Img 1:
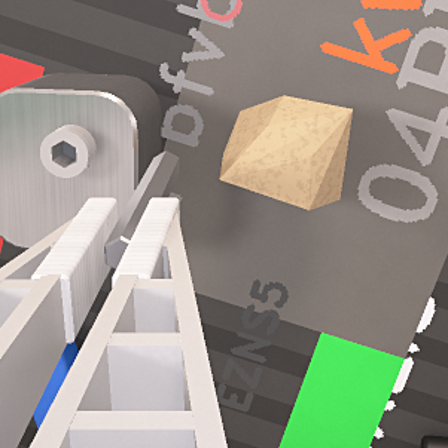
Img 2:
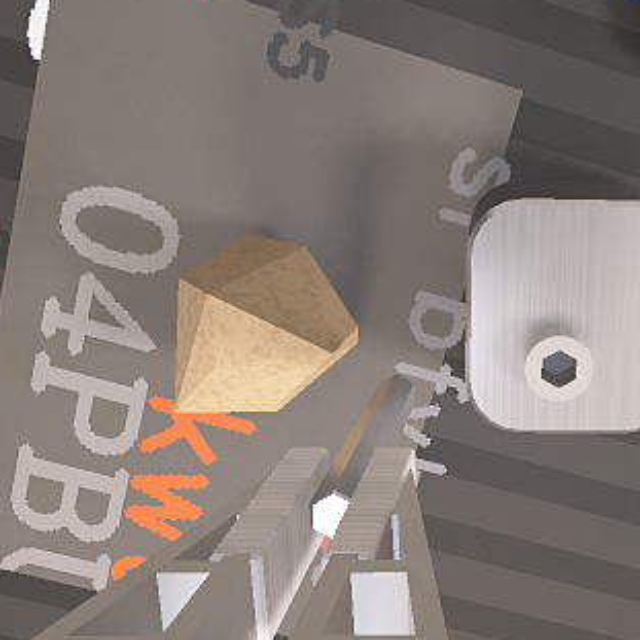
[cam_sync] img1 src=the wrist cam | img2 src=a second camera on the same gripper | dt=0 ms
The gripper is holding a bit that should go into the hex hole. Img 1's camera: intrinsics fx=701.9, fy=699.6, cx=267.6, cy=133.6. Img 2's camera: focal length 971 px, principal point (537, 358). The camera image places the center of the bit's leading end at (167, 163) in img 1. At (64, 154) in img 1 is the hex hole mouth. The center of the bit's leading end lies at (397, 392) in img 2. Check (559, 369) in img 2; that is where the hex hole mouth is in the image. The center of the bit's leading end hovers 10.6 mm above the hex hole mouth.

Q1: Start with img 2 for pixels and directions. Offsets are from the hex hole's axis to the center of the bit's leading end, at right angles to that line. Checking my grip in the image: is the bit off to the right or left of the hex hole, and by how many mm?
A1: Left, 31.2 mm

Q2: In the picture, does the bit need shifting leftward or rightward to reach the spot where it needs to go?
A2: It needs shifting rightward.

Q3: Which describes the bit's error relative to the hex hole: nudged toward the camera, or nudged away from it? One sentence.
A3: It's nudged away from the camera.

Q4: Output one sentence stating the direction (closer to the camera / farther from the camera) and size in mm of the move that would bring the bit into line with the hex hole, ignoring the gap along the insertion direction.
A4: Move it 1.8 mm closer to the camera.

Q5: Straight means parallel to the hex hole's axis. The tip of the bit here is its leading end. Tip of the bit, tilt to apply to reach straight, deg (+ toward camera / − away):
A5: 2°

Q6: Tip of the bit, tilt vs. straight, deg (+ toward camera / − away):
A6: -2°

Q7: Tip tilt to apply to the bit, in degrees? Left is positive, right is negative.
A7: +3°

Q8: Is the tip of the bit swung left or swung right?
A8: It's swung right.
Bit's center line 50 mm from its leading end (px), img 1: (129, 241)
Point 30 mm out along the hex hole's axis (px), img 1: (20, 186)
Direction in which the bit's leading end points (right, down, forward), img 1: [0.01, -0.26, 0.97]
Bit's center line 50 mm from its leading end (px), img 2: (344, 497)
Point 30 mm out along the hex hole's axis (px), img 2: (571, 422)
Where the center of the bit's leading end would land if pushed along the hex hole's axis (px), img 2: (402, 375)
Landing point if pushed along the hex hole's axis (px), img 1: (175, 153)
